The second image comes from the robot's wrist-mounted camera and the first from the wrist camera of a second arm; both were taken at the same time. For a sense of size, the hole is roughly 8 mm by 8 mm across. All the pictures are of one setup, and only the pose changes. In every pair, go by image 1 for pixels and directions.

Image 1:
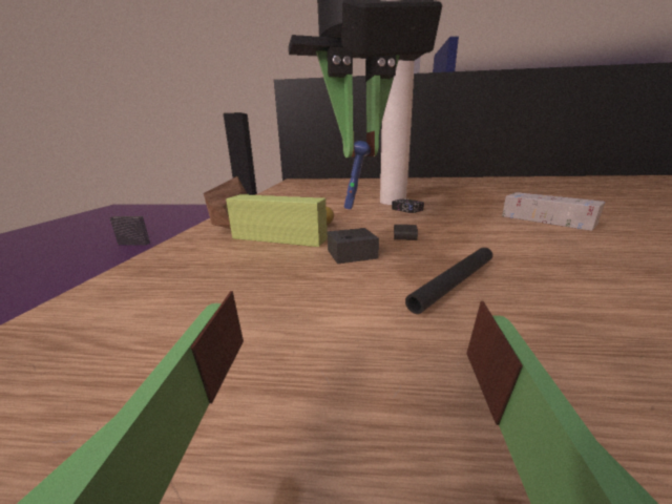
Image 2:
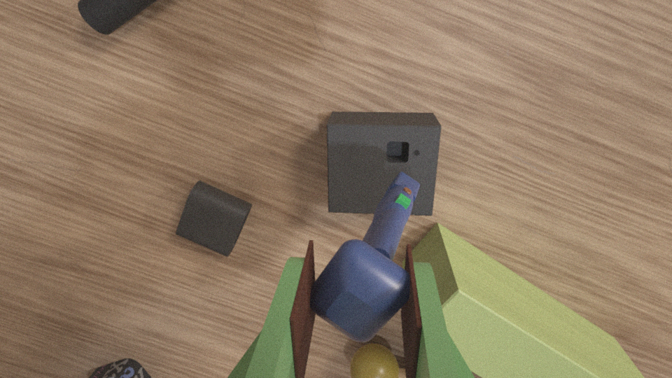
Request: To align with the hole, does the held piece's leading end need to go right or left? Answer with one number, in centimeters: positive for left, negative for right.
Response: -0.1

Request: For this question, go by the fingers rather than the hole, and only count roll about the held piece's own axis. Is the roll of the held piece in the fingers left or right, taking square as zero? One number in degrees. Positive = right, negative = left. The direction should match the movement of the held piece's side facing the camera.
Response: -30

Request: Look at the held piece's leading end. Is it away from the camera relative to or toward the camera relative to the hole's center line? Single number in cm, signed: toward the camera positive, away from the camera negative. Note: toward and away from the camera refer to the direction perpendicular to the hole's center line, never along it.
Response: -0.1

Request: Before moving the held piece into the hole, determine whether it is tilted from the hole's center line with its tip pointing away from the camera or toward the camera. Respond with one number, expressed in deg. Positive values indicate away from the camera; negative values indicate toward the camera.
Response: -4

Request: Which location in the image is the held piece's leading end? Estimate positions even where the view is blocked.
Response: (348, 208)

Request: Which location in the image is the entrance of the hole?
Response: (349, 237)

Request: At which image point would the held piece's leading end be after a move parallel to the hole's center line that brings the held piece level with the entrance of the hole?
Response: (348, 237)

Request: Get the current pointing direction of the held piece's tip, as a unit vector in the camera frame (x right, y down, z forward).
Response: [-0.21, 0.93, 0.30]

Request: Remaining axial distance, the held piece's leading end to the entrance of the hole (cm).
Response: 2.7 cm

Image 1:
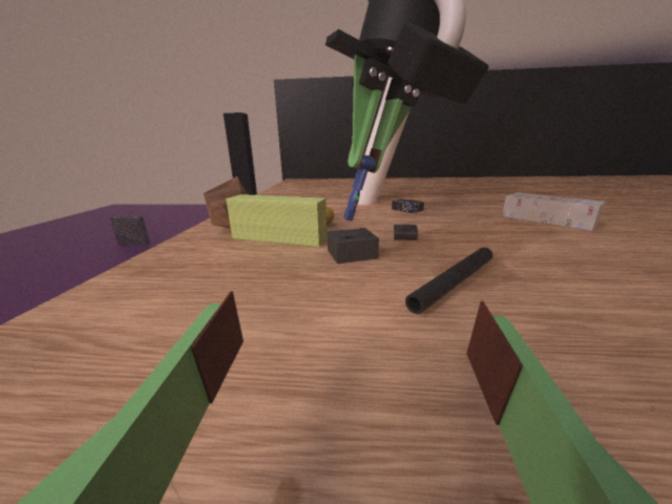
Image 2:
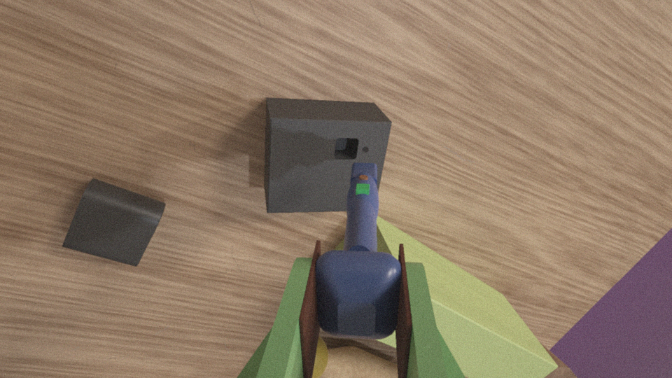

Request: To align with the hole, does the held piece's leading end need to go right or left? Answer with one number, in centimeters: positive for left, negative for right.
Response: -0.1

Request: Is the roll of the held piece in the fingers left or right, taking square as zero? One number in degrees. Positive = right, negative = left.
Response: 0

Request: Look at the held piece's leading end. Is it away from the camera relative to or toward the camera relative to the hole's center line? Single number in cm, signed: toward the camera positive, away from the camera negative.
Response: 0.1

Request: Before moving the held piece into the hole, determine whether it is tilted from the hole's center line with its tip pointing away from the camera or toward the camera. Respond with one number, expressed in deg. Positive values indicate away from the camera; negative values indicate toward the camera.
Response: -4

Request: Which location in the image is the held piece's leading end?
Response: (347, 219)

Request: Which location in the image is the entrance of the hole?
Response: (349, 237)

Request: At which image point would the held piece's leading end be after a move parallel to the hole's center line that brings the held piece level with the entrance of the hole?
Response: (347, 237)

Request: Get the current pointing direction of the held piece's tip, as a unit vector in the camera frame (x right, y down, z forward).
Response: [-0.27, 0.92, 0.29]

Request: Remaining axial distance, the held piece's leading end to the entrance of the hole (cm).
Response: 1.7 cm

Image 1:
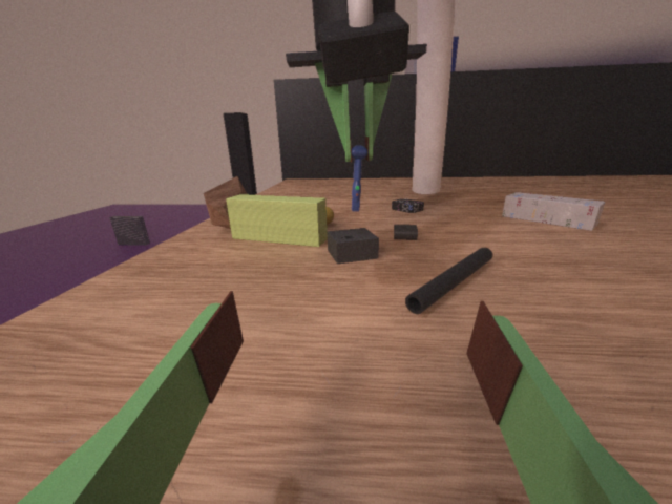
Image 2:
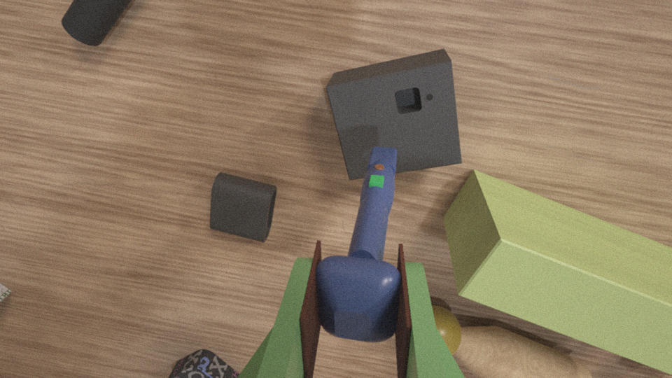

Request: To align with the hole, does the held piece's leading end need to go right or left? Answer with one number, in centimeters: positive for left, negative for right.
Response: 0.6

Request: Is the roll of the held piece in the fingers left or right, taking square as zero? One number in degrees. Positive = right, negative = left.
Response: 0

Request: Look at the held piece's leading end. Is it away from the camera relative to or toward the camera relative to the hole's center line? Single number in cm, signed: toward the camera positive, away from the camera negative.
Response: -1.0

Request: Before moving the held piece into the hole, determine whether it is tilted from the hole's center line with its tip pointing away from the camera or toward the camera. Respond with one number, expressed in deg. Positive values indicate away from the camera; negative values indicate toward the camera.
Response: -6

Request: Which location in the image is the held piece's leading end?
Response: (355, 211)

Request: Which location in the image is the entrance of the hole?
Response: (349, 237)

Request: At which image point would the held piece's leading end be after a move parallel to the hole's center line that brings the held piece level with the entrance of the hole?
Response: (355, 234)

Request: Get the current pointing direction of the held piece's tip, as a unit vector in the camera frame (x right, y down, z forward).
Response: [-0.04, 0.96, 0.27]

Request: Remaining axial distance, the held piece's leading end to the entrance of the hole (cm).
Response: 2.2 cm

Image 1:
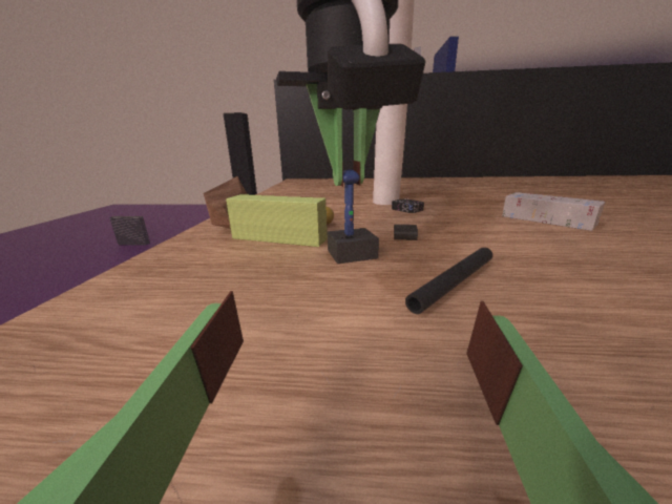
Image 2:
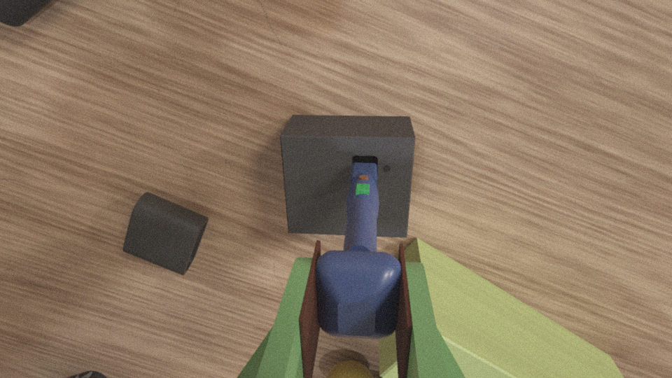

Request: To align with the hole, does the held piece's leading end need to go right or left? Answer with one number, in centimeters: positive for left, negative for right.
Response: 0.0

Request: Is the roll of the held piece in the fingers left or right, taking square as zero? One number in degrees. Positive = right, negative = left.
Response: 0

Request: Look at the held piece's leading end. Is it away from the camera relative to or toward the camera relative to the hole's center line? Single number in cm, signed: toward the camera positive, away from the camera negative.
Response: 0.0

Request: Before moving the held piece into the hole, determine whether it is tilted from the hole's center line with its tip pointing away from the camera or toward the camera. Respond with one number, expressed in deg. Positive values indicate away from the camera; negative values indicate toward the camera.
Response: 0

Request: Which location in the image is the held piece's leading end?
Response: (349, 234)

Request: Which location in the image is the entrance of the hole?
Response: (349, 237)

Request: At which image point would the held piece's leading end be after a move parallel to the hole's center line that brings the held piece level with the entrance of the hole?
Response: (349, 237)

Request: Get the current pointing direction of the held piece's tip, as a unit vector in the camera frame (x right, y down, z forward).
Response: [0.02, 0.93, 0.36]

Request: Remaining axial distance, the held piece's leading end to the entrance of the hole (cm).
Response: 0.3 cm

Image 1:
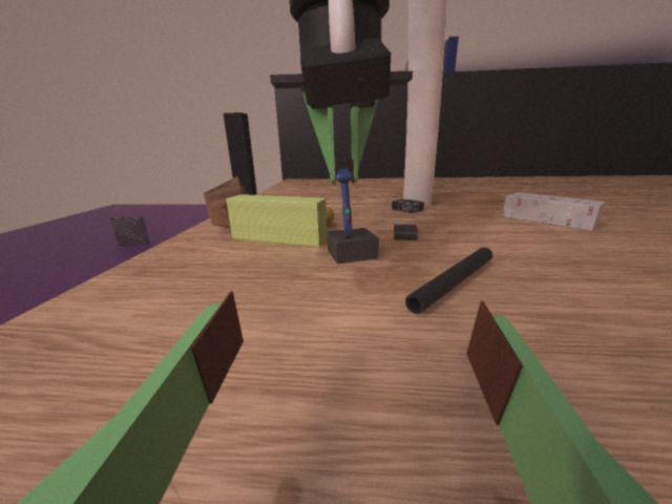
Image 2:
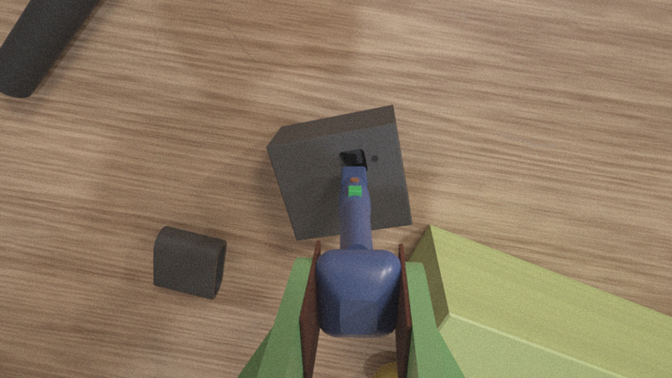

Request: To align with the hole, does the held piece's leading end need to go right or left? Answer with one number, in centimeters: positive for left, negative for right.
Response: -0.1

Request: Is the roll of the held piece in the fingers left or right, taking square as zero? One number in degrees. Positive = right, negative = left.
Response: 0

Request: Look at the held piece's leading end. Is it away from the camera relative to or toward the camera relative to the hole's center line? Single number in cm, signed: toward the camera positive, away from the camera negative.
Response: -0.2

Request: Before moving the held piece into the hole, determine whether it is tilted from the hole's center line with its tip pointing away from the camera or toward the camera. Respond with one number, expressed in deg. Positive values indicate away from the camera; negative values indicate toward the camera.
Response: 1

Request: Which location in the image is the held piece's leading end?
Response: (348, 232)

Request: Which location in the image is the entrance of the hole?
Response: (349, 237)

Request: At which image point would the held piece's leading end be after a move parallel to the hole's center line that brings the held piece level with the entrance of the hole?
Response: (348, 236)

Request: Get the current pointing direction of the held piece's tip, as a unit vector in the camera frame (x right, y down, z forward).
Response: [0.10, 0.92, 0.38]

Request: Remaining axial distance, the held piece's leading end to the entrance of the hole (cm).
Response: 0.4 cm
